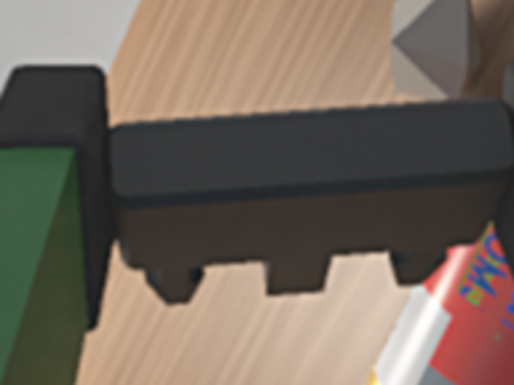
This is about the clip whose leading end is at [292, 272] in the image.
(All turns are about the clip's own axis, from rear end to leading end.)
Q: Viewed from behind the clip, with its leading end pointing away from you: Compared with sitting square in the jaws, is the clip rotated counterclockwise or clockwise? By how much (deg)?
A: counterclockwise, 4 degrees
